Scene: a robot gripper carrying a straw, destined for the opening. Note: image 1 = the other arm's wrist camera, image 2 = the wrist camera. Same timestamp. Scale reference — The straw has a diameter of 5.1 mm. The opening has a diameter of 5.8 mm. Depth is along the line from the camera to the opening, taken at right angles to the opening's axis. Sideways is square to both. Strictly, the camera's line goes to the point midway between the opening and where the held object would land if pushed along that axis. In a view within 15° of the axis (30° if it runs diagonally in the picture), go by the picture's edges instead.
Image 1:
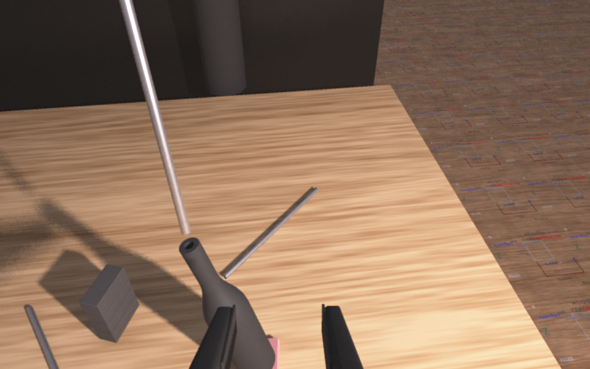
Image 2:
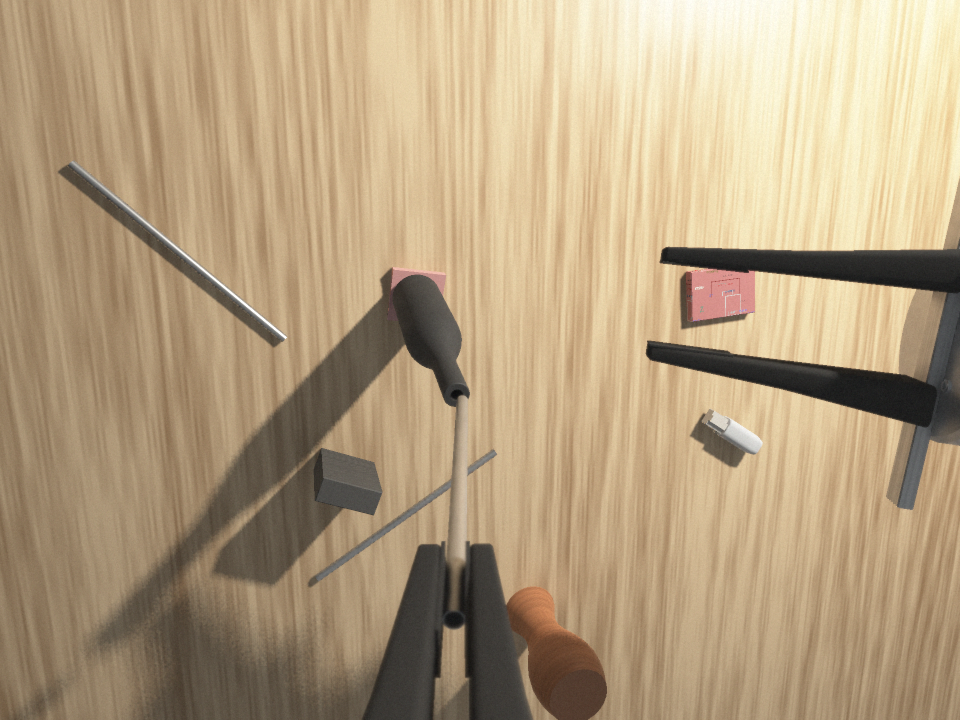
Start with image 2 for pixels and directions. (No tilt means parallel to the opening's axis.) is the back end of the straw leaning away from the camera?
no

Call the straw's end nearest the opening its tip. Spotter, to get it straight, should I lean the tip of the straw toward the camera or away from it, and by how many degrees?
Toward the camera, 12°

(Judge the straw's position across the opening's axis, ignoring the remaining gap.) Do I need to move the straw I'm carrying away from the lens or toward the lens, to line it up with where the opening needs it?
I need to move it away from the lens.

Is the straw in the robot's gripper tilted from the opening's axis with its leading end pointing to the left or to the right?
right

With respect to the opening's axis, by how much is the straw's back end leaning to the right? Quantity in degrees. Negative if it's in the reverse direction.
-8
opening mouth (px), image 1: (189, 245)
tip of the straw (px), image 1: (186, 232)
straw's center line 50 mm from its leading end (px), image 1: (163, 146)
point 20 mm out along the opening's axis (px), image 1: (174, 220)
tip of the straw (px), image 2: (462, 400)
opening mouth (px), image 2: (456, 395)
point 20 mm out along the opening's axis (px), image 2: (465, 416)
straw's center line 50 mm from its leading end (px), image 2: (460, 447)
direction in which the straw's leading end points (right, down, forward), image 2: [-0.01, -0.28, 0.96]
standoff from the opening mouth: 10.5 mm
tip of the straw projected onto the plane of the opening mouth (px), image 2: (457, 390)
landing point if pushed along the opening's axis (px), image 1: (193, 244)

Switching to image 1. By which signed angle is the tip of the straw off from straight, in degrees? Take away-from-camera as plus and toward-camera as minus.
-8°

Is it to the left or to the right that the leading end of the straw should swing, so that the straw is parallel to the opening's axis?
right

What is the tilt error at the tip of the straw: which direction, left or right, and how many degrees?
Left, 12°
